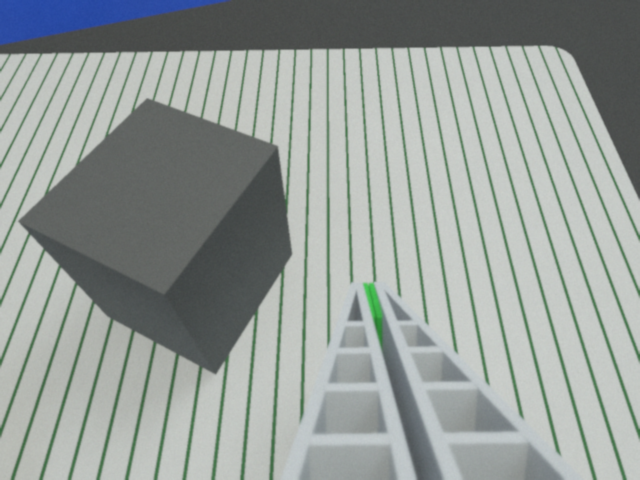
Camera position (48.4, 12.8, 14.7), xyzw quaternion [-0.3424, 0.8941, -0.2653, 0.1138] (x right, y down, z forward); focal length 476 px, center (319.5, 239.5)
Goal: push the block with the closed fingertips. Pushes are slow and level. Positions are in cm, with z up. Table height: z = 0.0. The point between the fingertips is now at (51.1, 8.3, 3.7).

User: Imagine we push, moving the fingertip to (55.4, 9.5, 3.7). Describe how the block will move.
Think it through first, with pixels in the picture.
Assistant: The push goes from (367, 309) to (221, 243).
In the picture, it goes mostly left.
The center of mass is at (182, 241). Projected to the push's height, it's at (174, 222).
The push's line passes through the center of mass.
Pushing left, through the center of mass, slides it with almost no turn.
Answer: It slides along with almost no turn.

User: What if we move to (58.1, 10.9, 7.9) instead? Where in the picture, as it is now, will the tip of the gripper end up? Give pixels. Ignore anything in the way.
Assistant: (49, 110)

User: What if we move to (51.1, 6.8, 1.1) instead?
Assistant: (392, 314)

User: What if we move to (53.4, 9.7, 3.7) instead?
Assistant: (264, 294)

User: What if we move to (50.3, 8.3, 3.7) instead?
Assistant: (394, 330)

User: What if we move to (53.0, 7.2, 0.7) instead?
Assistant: (340, 290)

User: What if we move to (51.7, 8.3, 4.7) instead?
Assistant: (351, 277)

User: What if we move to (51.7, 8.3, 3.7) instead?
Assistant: (349, 295)
